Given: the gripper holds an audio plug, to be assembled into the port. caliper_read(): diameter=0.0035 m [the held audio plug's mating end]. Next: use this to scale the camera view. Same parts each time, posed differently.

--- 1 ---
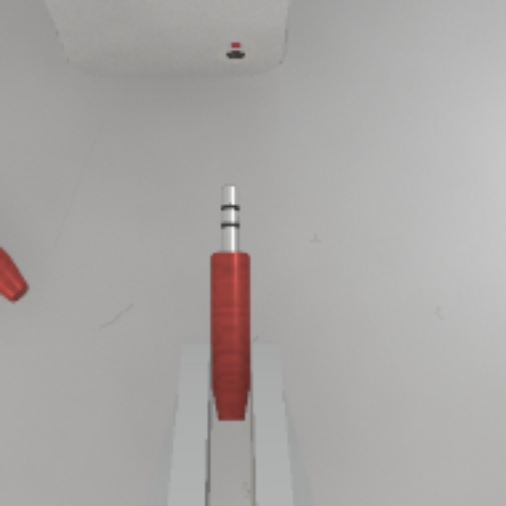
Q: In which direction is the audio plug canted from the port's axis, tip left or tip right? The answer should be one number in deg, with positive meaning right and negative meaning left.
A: 0
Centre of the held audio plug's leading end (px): (229, 186)
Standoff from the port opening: 28.9 mm

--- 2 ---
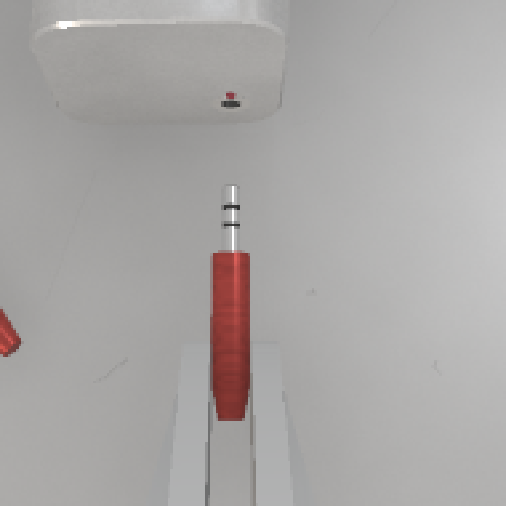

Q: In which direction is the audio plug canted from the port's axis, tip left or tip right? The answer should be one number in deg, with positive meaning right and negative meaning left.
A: 0
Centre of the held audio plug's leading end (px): (230, 186)
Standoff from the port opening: 17.6 mm

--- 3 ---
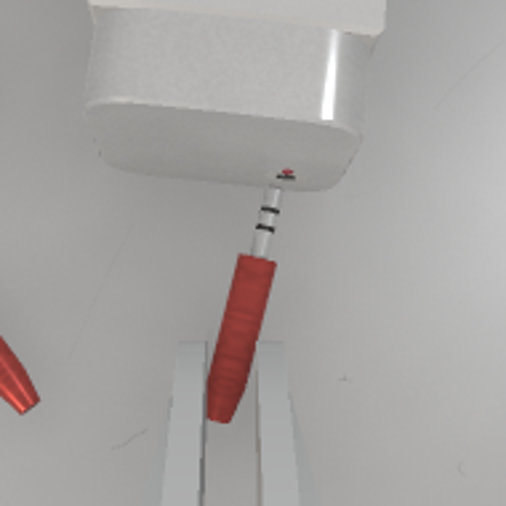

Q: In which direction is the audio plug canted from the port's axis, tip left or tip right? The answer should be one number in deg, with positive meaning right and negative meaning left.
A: 8
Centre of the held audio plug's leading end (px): (276, 186)
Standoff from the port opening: 1.8 mm

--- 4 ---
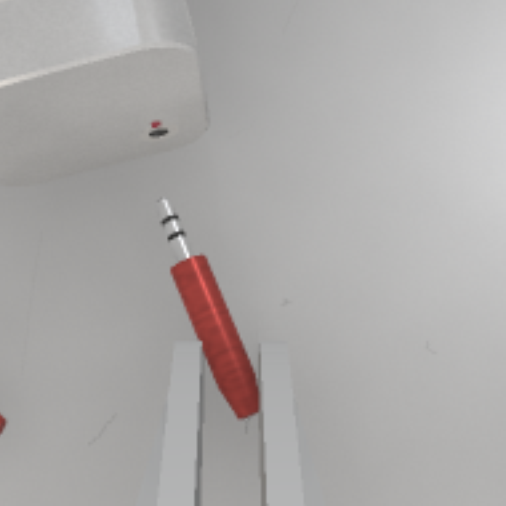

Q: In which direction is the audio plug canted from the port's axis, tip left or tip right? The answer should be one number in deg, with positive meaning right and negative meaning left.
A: -9
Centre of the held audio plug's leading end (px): (161, 200)
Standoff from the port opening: 11.9 mm

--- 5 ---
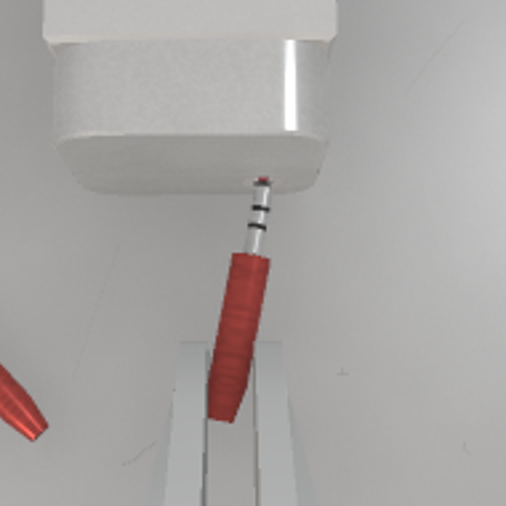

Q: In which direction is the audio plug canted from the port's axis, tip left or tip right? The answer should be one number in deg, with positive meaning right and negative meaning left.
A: 11
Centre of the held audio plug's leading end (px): (265, 186)
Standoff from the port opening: 0.4 mm

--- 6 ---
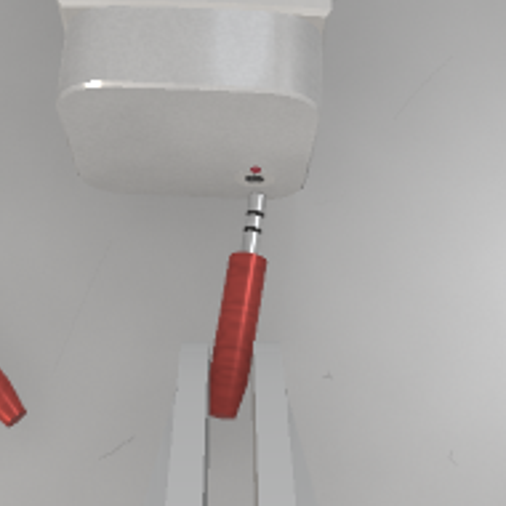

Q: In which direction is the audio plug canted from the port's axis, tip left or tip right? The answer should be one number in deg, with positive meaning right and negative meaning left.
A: 7
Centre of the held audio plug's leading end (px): (258, 194)
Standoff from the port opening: 1.6 mm

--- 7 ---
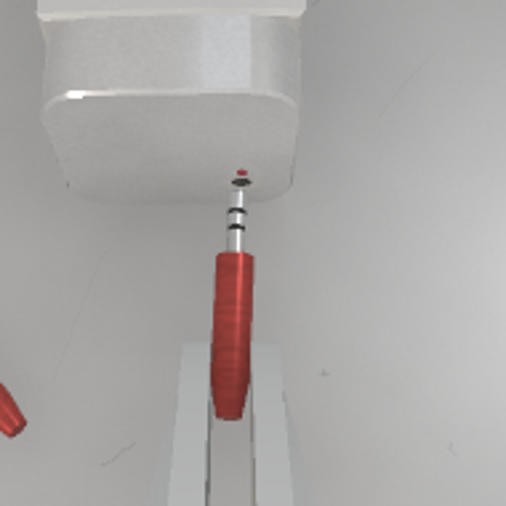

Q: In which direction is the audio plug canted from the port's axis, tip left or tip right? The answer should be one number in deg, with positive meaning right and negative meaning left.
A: 2
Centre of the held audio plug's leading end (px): (237, 191)
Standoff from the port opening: 1.7 mm

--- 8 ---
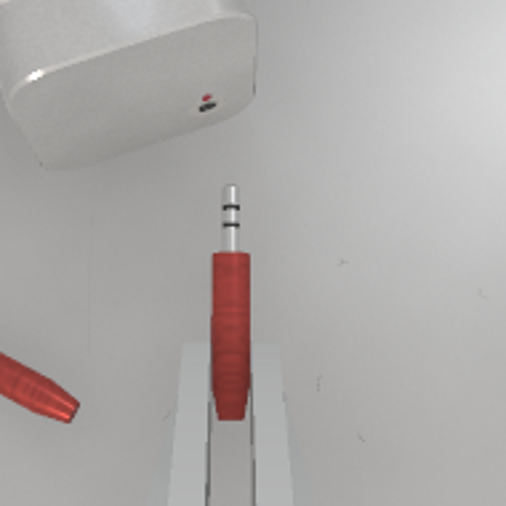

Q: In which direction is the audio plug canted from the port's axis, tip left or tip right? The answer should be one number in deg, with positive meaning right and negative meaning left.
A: 19
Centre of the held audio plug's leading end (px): (230, 186)
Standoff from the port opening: 16.9 mm
